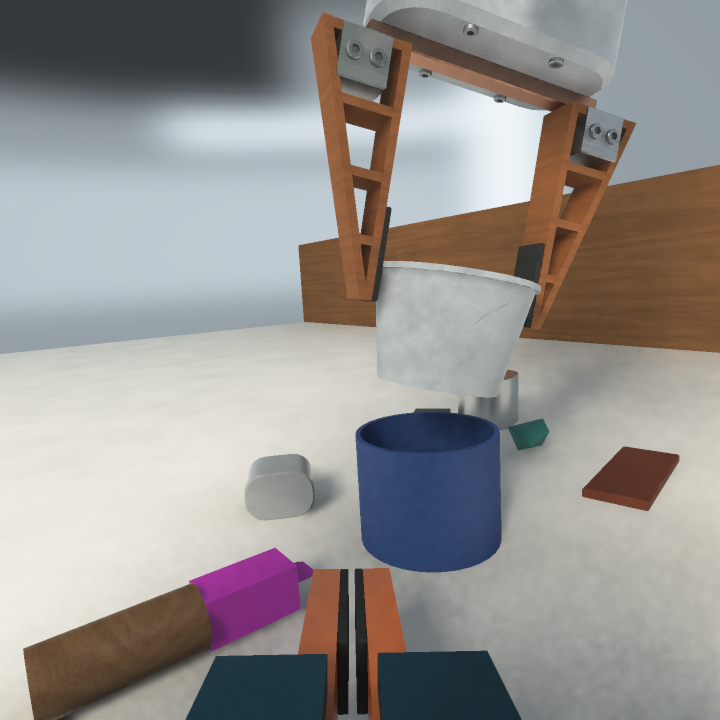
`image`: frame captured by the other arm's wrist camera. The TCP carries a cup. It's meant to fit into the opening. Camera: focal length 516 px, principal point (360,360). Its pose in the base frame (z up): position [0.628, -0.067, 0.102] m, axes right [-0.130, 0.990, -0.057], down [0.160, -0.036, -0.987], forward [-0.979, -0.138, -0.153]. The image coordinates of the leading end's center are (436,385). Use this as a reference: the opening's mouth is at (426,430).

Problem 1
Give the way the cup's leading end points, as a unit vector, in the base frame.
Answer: [0.11, -0.20, -0.97]
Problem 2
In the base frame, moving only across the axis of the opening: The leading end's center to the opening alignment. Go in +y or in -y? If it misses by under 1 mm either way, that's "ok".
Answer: -y
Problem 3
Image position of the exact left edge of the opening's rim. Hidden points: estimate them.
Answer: (360,431)
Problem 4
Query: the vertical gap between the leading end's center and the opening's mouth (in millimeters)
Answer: 17.7
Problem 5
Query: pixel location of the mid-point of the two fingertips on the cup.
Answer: (446,314)
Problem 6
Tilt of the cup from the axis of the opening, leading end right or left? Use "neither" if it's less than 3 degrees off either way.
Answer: Left
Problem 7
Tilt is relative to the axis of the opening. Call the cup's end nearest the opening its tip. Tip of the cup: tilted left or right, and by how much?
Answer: Left by 11°
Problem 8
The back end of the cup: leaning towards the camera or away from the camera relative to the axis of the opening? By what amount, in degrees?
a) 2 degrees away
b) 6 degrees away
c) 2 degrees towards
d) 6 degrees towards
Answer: b
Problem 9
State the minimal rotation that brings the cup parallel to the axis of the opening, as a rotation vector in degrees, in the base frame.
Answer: [11, 6, 0]
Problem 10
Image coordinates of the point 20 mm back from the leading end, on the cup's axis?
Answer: (444,332)
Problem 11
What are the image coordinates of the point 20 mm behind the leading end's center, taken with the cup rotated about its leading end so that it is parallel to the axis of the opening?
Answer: (434,332)
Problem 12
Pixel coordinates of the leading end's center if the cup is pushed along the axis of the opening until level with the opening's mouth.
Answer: (437,429)
